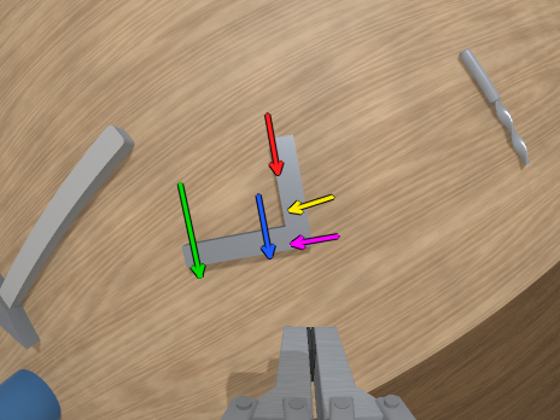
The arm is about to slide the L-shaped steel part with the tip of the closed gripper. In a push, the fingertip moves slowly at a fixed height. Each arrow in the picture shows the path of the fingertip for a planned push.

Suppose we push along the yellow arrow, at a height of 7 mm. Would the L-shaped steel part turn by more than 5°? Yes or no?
No
